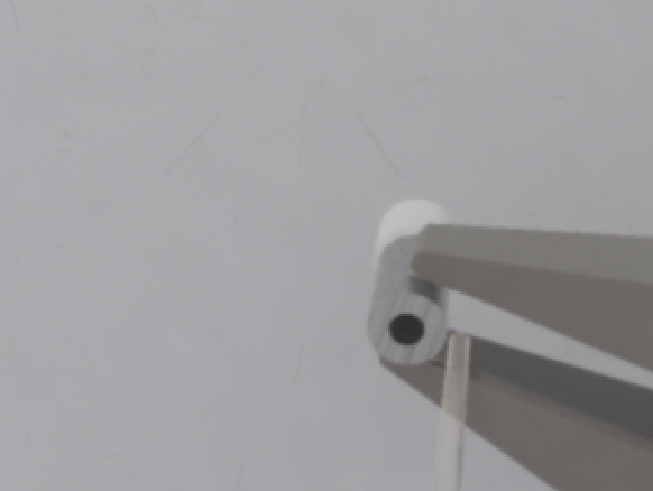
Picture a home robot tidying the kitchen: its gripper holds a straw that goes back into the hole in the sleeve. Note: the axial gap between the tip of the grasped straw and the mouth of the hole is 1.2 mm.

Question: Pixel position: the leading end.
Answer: [459, 341]
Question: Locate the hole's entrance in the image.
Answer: [406, 329]
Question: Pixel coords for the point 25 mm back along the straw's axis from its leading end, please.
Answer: [455, 389]
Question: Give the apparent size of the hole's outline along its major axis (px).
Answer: 37
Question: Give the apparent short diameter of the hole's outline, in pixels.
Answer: 32
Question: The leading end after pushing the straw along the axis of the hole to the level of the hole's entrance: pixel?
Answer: [459, 338]
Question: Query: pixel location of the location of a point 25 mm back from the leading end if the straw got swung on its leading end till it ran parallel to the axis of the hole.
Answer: [458, 404]
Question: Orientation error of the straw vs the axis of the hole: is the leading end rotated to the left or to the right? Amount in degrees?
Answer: 2 deg right
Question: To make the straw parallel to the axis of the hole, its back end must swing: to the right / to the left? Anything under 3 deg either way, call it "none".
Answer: none
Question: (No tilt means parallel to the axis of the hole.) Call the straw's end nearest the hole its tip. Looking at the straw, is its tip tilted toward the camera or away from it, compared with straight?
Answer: away
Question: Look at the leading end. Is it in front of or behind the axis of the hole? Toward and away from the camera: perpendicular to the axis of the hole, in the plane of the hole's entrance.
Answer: behind
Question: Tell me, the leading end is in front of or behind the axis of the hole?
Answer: behind
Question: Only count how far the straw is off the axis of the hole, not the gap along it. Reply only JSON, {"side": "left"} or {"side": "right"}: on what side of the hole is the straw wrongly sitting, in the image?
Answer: {"side": "right"}
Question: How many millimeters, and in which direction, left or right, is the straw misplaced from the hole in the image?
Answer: 10.9 mm, right
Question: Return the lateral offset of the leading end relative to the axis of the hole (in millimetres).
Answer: 11.0
